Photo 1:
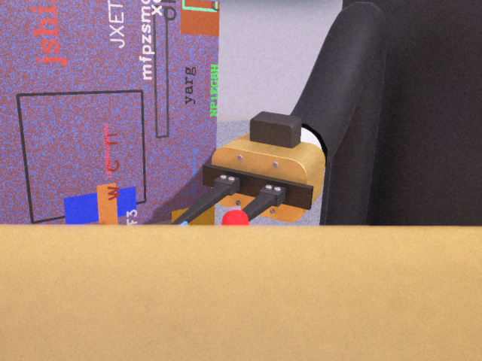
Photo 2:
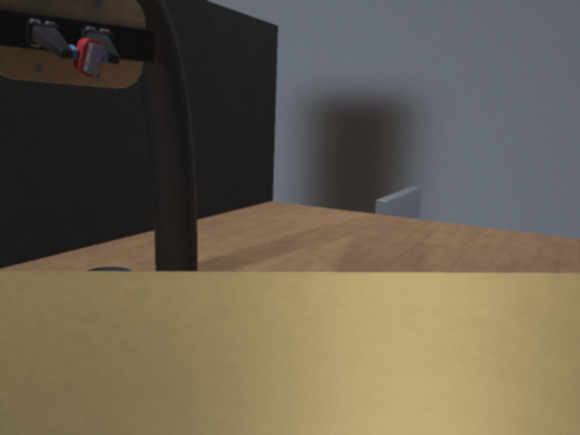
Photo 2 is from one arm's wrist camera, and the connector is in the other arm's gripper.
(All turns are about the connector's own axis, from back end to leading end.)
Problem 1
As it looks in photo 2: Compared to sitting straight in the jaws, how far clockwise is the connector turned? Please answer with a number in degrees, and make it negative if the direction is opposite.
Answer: 12

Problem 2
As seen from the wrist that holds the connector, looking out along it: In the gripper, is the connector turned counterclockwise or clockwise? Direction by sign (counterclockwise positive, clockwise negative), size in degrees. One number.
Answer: 12

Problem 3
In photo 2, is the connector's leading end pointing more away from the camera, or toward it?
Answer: Toward
